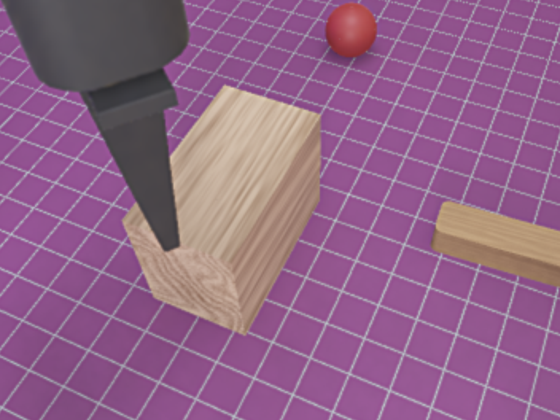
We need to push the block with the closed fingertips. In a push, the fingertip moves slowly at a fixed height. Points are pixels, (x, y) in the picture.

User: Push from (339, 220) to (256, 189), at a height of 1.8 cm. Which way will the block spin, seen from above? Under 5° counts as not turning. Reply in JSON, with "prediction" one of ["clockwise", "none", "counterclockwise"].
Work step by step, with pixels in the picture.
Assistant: In the picture, it goes mostly left.
The center of mass is at (234, 208). Projected to the push's height, it's at (238, 230).
The push's line passes above the center of mass.
Pushing left, above the center of mass, turns it counterclockwise.
Answer: {"prediction": "counterclockwise"}
